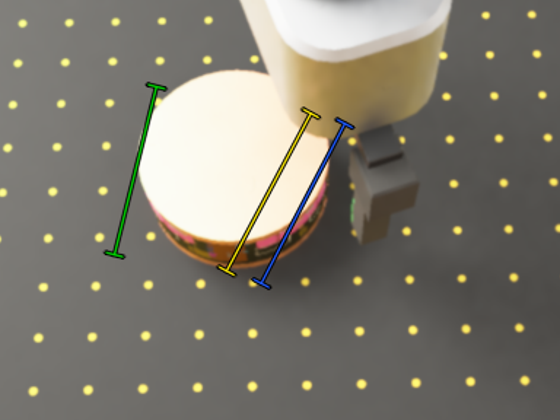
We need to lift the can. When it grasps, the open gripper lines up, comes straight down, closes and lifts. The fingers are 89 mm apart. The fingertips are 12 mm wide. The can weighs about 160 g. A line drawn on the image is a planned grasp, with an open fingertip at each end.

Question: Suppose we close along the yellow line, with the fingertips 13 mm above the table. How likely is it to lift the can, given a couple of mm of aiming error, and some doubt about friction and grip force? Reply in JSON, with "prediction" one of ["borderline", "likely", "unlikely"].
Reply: {"prediction": "likely"}
